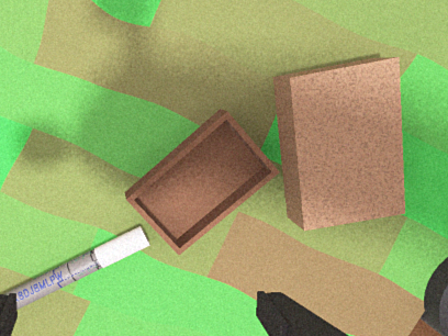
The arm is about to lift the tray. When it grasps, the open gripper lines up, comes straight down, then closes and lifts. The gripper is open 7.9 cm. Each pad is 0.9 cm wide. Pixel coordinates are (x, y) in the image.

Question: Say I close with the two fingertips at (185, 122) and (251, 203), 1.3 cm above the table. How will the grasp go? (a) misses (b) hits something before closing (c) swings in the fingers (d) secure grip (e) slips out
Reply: d
